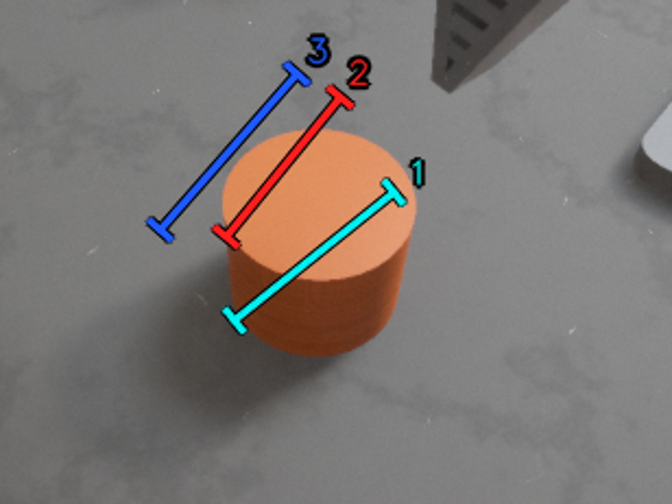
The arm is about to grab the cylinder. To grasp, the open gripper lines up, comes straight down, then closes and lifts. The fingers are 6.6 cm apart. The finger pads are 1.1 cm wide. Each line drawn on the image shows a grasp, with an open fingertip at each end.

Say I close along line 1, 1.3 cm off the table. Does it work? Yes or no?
Yes
